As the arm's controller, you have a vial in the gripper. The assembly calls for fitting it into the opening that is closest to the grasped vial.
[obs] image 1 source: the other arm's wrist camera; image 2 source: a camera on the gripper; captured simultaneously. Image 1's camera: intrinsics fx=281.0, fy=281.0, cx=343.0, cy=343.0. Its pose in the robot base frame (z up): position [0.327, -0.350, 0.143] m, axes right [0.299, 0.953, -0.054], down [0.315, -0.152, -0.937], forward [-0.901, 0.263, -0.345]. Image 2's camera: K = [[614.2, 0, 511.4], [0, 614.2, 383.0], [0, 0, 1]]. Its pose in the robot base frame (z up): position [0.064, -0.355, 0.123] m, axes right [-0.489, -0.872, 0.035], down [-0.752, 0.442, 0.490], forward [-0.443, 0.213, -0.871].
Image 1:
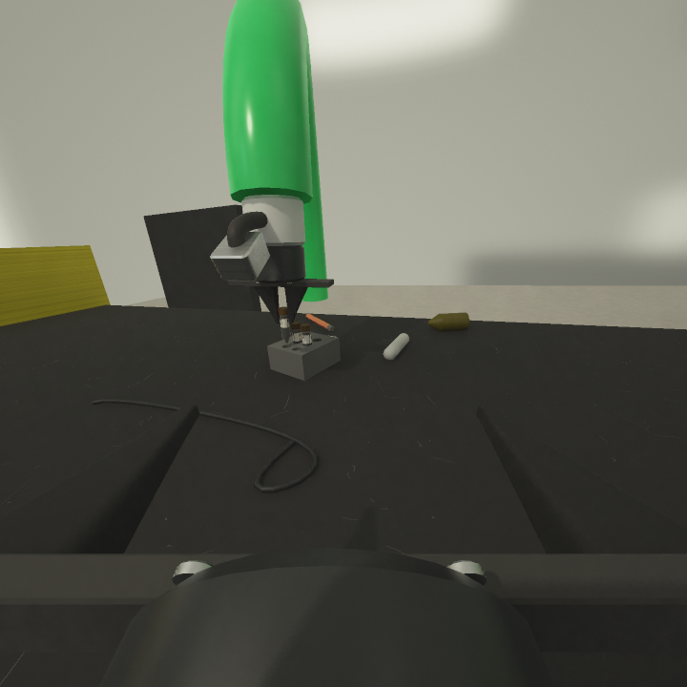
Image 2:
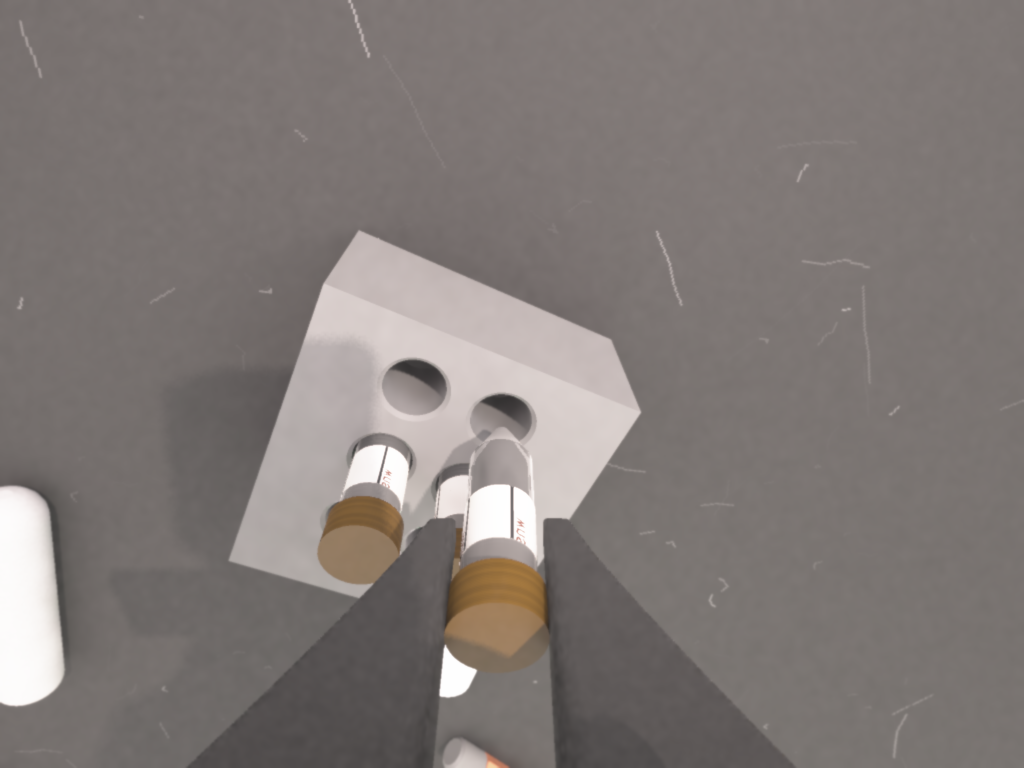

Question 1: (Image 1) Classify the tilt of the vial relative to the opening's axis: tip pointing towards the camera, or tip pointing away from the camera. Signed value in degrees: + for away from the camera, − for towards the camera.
+0.8

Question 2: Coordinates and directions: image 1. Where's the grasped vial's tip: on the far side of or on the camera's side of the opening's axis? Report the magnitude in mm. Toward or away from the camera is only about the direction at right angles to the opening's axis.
0.0 mm

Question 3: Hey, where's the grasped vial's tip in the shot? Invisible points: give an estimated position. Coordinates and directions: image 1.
[286, 343]

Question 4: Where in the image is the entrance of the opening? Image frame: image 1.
[287, 345]

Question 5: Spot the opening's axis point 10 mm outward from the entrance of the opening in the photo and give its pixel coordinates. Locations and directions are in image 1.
[286, 337]

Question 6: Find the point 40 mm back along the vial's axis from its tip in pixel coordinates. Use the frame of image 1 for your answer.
[283, 310]

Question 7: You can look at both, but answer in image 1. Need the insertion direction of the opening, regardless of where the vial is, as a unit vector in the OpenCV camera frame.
[0.05, 0.94, 0.35]

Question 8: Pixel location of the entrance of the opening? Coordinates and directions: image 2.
[501, 423]

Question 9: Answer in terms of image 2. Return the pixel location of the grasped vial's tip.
[501, 432]

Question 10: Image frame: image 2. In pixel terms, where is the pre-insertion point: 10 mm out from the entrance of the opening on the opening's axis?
[502, 456]

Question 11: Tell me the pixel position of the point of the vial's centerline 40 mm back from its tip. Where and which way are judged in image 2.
[497, 623]

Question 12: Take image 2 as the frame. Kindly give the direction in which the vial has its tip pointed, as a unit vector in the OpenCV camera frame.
[0.00, -0.49, 0.87]

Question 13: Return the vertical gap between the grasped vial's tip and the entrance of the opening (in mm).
3.1 mm

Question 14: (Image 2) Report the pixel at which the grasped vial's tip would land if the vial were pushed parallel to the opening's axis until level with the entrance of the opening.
[501, 423]

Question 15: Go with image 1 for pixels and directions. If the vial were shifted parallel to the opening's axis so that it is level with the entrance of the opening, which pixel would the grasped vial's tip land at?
[287, 345]
